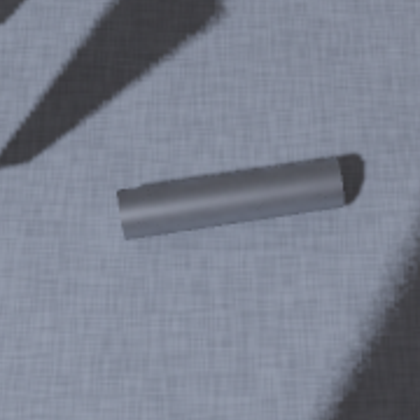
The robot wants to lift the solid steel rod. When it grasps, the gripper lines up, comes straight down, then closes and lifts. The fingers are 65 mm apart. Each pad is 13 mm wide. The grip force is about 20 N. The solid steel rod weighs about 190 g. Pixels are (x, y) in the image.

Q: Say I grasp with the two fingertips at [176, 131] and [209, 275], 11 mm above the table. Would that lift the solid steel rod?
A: Yes
